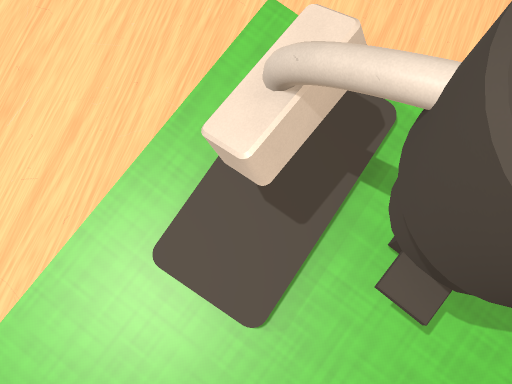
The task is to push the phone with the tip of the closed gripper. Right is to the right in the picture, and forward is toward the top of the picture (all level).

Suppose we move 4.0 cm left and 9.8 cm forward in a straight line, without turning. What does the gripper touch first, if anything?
The phone
